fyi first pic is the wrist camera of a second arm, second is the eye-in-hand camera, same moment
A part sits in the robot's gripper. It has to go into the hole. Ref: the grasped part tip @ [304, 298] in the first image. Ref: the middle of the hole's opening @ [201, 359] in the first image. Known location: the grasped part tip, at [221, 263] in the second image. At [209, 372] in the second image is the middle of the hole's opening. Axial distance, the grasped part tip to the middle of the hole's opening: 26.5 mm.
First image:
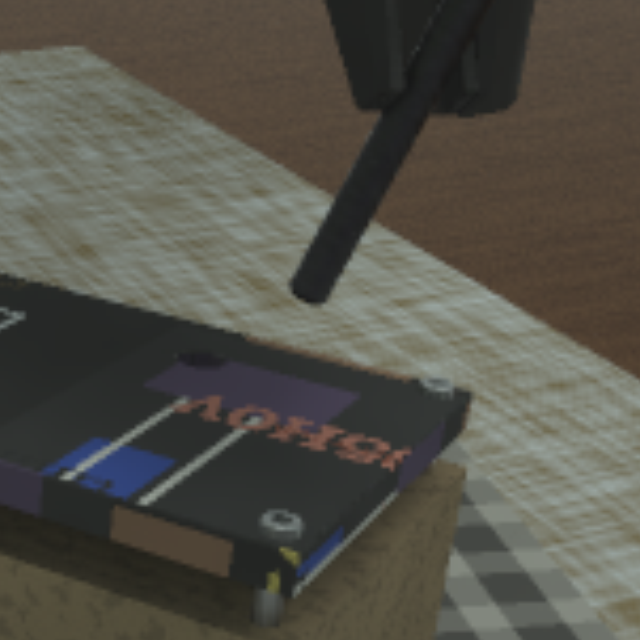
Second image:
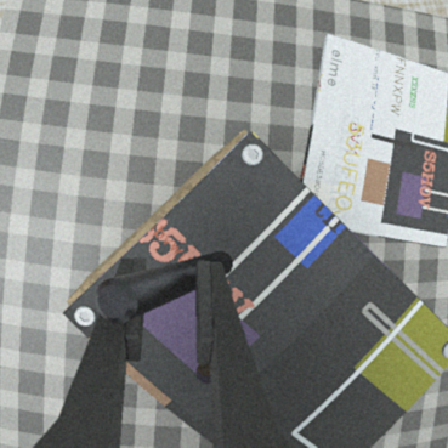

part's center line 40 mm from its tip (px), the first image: [432, 64]
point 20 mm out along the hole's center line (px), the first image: [215, 258]
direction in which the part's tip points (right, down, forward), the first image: [-0.40, 0.82, 0.42]
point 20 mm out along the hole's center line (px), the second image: [214, 398]
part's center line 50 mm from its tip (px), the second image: [145, 290]
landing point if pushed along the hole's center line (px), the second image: [213, 249]
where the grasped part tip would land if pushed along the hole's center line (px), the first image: [280, 448]
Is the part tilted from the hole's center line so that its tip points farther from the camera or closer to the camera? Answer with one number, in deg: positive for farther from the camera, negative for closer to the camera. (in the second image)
9
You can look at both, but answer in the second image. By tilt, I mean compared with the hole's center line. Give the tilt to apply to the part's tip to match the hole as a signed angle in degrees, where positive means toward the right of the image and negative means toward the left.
-18°
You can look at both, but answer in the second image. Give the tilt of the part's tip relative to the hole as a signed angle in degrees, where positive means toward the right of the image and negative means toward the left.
+18°
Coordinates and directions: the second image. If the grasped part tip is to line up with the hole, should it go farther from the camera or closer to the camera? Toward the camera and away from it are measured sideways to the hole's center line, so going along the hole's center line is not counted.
farther
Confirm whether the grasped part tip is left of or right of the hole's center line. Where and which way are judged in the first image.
right
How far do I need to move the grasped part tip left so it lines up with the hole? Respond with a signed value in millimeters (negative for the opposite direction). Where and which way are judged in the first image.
16.0
